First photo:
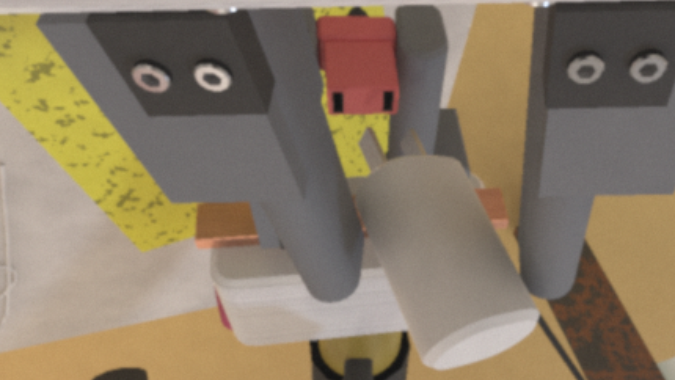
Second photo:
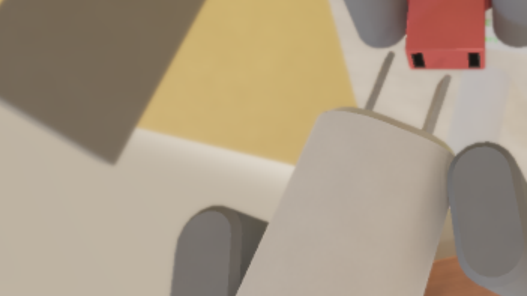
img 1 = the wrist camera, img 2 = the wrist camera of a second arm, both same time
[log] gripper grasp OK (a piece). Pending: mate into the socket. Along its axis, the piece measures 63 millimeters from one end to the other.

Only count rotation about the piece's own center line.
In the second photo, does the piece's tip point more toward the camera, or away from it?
Away

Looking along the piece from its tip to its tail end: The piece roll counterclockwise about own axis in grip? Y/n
Yes
